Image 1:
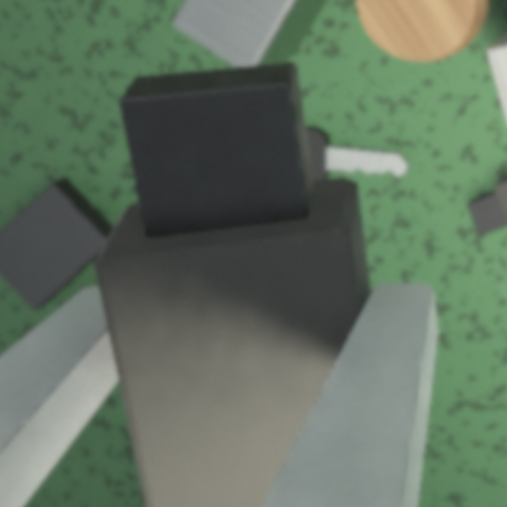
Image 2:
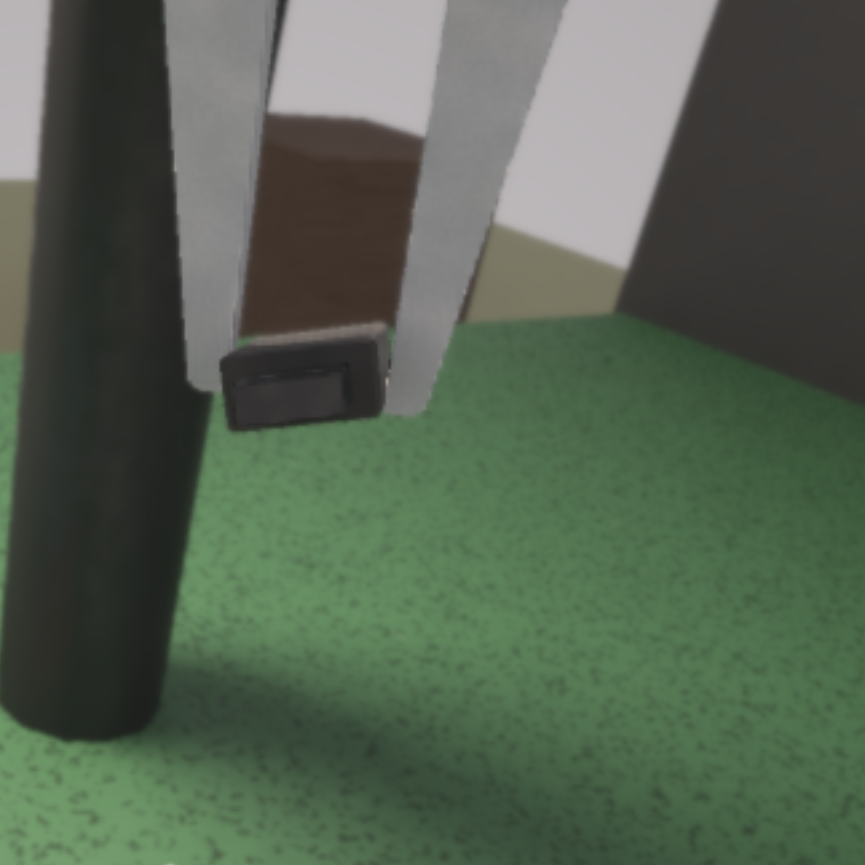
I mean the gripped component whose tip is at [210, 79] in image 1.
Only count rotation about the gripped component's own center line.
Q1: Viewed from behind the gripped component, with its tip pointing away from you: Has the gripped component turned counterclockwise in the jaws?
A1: No
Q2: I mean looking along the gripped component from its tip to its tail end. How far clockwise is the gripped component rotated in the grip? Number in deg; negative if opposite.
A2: -13
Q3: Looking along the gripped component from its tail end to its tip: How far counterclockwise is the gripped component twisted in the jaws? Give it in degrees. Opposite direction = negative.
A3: -13
